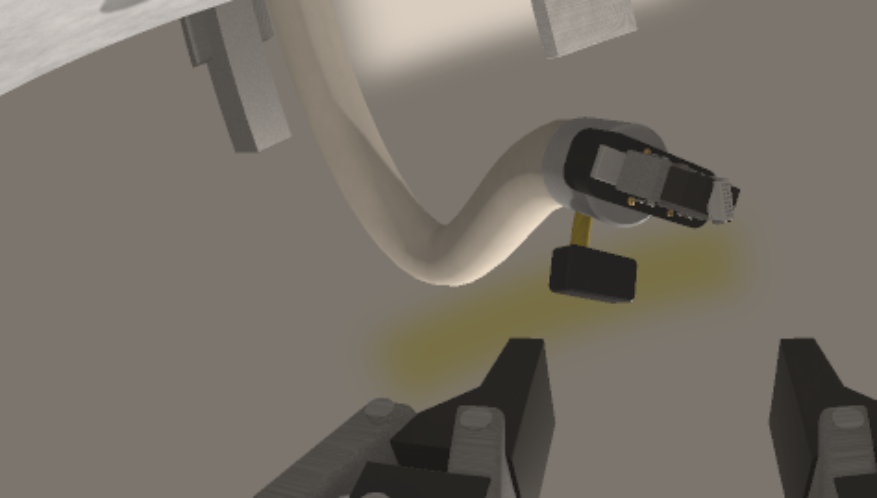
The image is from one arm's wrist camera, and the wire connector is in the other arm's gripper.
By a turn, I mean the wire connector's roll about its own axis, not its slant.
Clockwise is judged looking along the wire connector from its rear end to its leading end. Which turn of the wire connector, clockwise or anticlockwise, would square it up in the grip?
anticlockwise
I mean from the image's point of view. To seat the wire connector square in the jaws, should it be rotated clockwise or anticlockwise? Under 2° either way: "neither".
clockwise
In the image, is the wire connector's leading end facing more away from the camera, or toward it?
toward
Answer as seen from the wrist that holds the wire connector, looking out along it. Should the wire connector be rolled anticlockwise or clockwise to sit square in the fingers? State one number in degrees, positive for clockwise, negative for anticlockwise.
-29
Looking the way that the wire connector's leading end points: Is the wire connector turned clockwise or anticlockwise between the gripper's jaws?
clockwise
